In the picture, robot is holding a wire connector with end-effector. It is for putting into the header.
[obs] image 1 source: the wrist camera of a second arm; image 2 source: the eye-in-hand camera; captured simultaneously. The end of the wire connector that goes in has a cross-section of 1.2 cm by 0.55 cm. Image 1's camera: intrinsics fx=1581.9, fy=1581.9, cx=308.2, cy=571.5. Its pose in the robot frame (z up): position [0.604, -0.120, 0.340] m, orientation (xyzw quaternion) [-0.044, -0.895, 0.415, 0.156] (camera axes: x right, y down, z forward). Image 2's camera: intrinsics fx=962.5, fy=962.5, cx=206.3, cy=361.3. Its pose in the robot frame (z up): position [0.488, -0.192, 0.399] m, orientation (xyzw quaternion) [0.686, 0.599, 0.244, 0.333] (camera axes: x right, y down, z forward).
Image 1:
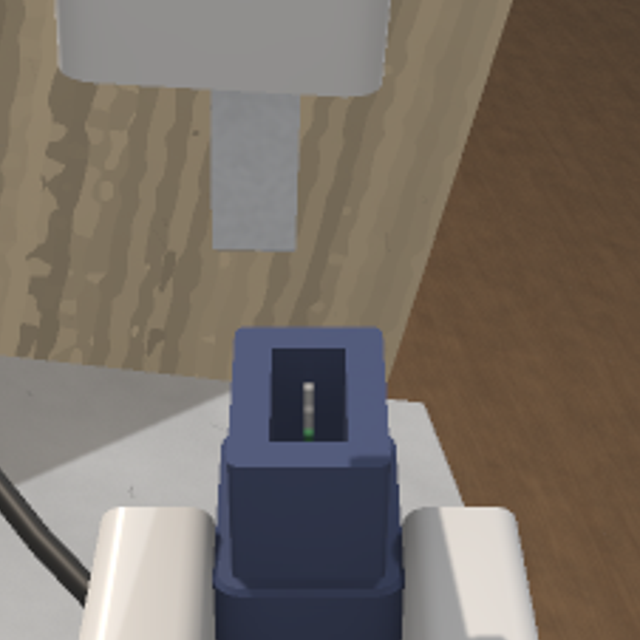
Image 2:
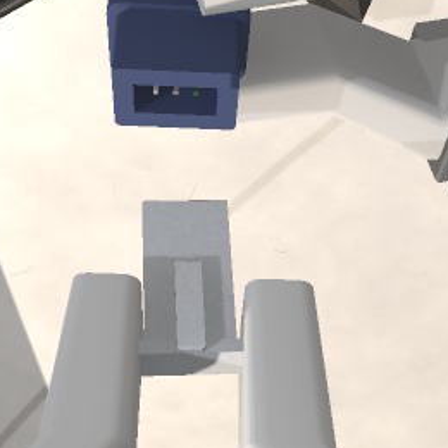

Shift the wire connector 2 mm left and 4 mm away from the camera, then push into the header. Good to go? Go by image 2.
No. That move goes the wrong way. Swing the wire connector's rear end 4 deg left and 2 deg away from the camera, pivoting on its leading end. Move the wire connector 2 mm left and 4 mm toward the camera. Then guide it straight in.
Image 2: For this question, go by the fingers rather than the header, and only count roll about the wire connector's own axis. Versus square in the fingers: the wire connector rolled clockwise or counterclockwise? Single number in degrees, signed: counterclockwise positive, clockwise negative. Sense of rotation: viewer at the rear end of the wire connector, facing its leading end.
0
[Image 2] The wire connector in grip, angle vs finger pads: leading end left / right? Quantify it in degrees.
left, 4 deg
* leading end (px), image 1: [255, 203]
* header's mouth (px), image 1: [308, 393]
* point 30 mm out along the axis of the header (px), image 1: [308, 10]
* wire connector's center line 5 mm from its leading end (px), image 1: [256, 138]
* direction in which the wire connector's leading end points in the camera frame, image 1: [-0.03, 0.70, 0.71]
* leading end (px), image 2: [184, 211]
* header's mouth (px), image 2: [175, 100]
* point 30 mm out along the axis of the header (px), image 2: [167, 272]
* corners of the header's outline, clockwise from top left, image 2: [133, 84], [218, 88], [216, 115], [134, 112]
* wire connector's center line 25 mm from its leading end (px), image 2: [191, 363]
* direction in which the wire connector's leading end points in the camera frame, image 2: [-0.05, -0.87, 0.48]
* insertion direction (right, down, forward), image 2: [0.02, -0.89, 0.46]
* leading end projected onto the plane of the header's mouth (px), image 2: [188, 117]
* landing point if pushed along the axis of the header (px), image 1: [260, 408]
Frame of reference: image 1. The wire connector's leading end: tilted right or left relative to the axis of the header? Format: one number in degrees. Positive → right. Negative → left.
-2
